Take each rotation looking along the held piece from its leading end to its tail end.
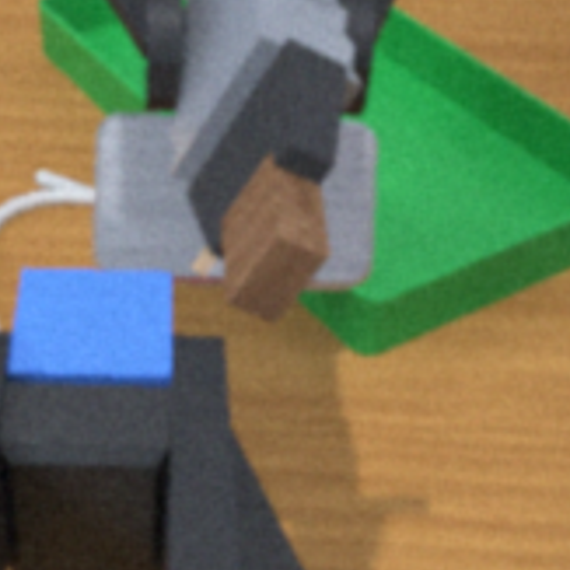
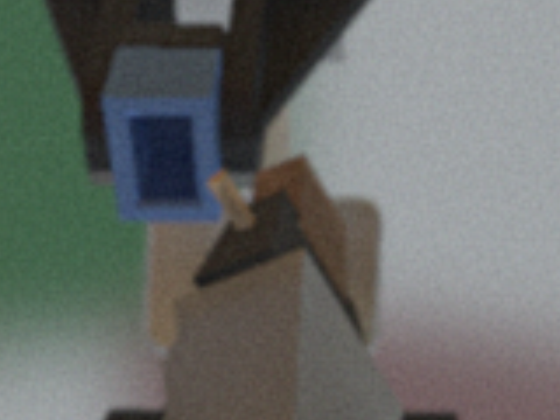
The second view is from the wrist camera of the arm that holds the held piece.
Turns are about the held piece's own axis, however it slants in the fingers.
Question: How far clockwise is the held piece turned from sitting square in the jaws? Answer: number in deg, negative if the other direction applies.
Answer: 26
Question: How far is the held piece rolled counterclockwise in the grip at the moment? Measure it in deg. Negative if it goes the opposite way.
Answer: -26
